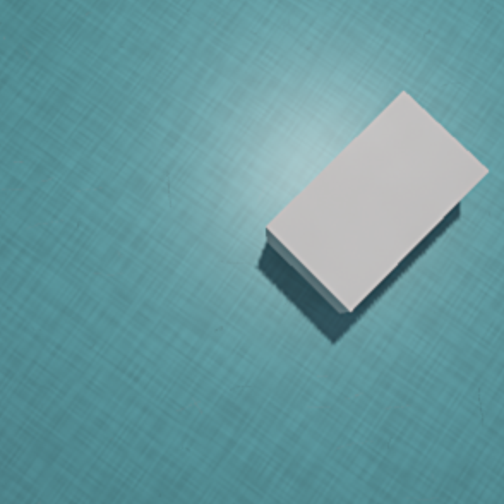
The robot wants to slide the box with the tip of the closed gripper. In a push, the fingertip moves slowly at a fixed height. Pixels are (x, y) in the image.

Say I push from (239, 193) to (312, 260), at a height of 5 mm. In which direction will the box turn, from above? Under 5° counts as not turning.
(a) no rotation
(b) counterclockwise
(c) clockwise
b
